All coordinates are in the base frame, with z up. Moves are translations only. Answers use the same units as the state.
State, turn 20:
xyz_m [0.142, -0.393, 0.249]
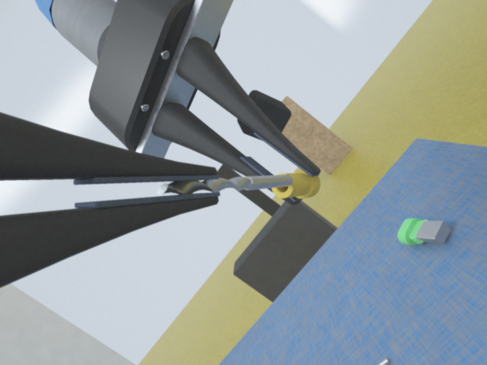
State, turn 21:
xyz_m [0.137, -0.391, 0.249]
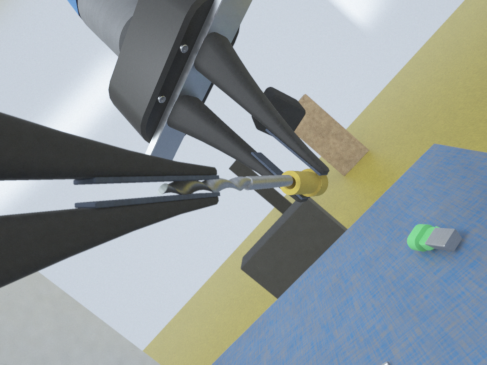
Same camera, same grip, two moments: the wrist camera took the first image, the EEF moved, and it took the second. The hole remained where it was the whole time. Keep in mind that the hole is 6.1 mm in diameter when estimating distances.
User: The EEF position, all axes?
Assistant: [0.137, -0.391, 0.249]
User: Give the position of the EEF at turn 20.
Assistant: [0.142, -0.393, 0.249]
